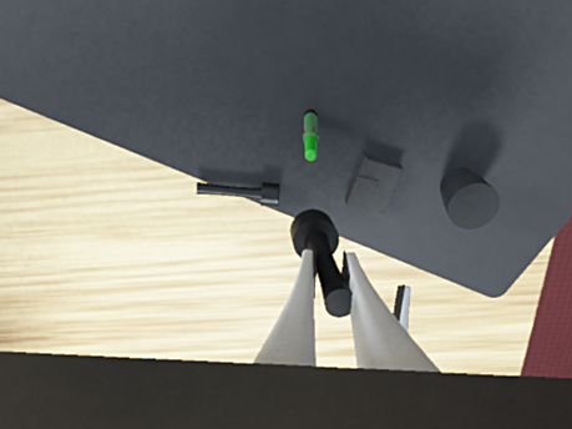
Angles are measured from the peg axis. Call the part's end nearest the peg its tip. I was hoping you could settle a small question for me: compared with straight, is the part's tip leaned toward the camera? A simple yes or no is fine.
No
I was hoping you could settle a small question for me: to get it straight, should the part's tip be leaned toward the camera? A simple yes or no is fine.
Yes
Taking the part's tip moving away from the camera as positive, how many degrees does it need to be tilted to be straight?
-9°
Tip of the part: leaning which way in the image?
Left
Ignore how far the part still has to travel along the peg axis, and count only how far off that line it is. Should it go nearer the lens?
Yes
